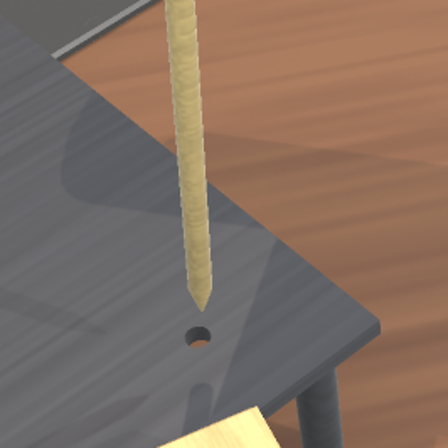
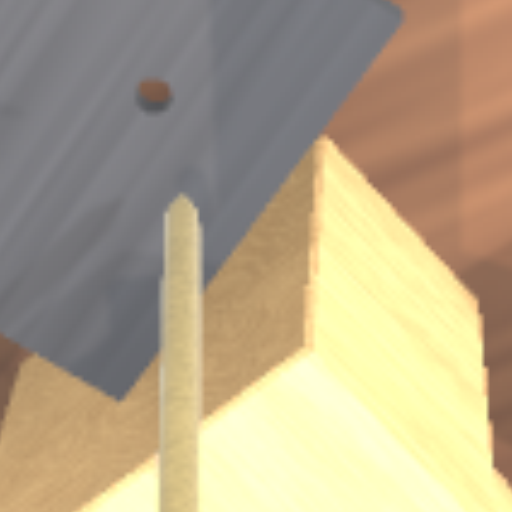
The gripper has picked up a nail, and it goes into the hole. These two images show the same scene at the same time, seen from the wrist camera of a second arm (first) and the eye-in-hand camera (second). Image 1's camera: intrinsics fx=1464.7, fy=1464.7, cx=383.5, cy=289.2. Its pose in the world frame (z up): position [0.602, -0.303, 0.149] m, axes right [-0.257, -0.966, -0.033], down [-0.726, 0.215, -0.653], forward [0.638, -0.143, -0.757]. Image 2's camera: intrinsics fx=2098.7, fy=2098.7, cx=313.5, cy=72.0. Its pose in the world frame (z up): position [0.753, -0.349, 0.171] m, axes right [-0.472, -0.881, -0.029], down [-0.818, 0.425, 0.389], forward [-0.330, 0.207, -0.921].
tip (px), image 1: [201, 310]
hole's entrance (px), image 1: [197, 337]
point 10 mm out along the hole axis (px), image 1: [185, 275]
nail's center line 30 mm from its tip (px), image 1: [185, 87]
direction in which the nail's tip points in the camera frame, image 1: [-0.05, 0.65, 0.76]
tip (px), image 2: [182, 195]
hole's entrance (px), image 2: [153, 96]
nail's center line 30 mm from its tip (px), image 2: [179, 418]
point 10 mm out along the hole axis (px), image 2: [139, 152]
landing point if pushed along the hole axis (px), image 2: [193, 140]
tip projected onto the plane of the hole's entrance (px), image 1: [213, 367]
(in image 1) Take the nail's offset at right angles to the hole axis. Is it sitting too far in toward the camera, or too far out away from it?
Too far in toward the camera
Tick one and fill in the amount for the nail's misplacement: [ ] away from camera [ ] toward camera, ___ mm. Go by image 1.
Toward camera, 5 mm
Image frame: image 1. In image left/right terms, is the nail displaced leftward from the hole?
No
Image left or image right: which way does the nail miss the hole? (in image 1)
Image right
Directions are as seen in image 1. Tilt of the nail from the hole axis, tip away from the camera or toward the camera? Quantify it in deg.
away, 1.7°
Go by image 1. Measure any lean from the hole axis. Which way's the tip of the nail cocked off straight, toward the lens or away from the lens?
Away
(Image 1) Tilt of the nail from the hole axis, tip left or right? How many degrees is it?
left, 4.5°
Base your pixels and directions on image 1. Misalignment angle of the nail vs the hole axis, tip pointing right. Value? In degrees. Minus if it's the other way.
-4.5
